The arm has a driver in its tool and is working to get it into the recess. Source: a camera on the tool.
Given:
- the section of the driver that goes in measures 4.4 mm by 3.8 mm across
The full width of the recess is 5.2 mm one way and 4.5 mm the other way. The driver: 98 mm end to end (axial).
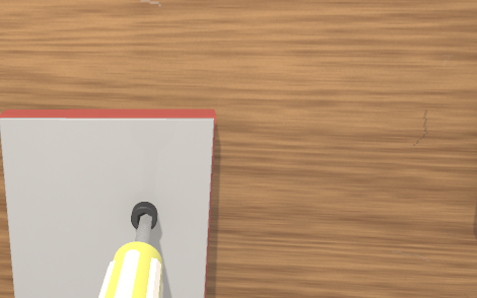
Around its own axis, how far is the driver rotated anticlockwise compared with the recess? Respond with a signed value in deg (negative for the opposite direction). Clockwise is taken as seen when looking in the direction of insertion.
-0.7

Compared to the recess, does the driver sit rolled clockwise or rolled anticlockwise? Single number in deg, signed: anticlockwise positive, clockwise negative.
-0.7

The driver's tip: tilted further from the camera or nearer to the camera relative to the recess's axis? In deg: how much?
1.4 deg nearer
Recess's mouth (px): (143, 219)
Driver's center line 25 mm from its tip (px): (140, 249)
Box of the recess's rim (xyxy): [137, 212, 150, 226]
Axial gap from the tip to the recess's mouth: 0.2 mm
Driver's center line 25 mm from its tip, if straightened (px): (142, 247)
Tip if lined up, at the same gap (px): (143, 219)
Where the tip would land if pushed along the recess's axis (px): (146, 219)
